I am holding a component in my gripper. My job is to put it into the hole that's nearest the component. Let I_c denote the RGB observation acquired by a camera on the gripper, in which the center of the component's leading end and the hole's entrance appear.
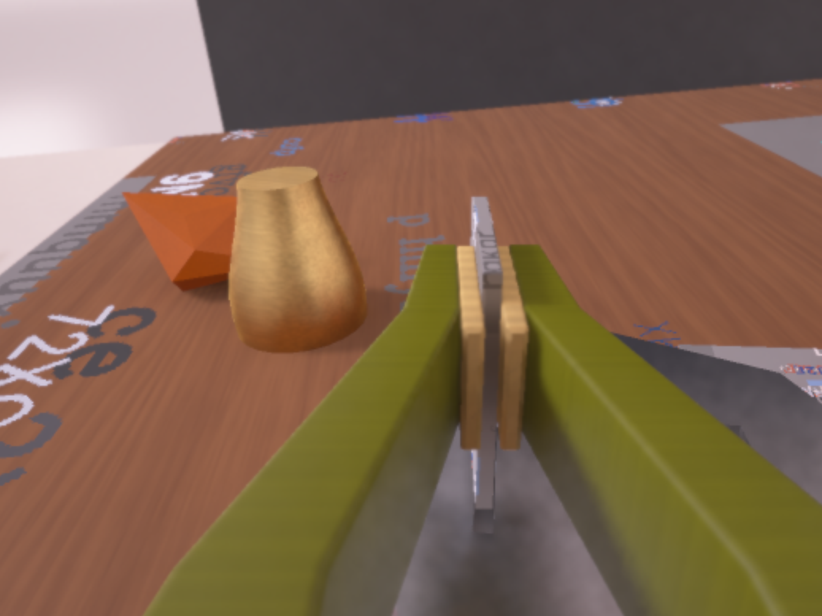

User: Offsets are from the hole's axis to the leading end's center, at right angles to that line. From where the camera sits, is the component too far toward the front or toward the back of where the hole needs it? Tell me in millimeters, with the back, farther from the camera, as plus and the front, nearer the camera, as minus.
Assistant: +1.4 mm

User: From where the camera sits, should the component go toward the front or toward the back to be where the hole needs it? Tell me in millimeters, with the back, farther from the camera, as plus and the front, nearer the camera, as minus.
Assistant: -1.4 mm

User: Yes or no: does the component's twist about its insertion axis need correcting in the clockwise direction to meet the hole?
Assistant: Yes

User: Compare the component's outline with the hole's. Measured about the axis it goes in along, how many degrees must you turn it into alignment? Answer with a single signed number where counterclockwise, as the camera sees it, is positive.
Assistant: -6 degrees

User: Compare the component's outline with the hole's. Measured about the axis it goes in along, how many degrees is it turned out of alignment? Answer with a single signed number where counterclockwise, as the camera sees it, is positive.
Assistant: +6 degrees

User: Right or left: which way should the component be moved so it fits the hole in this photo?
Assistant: right

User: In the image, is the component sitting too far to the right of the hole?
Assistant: No

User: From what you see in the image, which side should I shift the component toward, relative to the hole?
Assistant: The right
